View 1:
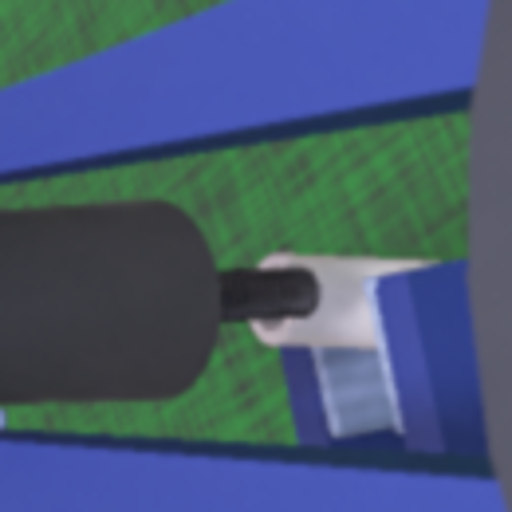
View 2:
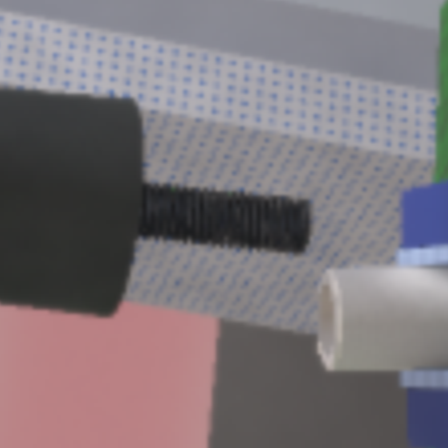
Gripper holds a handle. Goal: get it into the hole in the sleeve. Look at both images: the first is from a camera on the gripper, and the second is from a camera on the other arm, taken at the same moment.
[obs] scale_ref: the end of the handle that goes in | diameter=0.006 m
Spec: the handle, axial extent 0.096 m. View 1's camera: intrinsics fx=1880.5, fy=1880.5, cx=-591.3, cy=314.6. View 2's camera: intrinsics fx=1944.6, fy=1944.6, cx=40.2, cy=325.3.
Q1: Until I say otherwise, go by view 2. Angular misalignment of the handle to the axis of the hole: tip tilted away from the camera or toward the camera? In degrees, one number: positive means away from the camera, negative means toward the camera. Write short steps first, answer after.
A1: If it were straight, the handle would be seen about 79° from end-on
It's seen about 74° from end-on
Its tail end leans 79 - 74 = 5° toward the camera, so its tip points away from the camera
=> 5

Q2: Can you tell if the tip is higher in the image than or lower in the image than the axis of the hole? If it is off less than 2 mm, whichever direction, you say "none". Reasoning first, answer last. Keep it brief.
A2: Tip at [303, 227], hole at [326, 320]
Gap along the axis ≈ 2.1 mm
Pushed straight in, it lands at [324, 226]
Its miss has a component of 93.3 px up in the image
Scale that way ≈ 10.01 px/mm
Offset = 93.3 / 10.01 = 9.3 mm
=> Higher
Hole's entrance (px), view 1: [271, 299]
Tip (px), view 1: [303, 292]
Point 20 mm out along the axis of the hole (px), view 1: [107, 291]
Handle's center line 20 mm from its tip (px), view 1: [144, 300]
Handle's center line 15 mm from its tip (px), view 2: [157, 212]
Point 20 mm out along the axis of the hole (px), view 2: [127, 324]
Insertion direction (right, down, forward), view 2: [1.00, -0.02, 0.06]
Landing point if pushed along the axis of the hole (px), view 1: [321, 292]
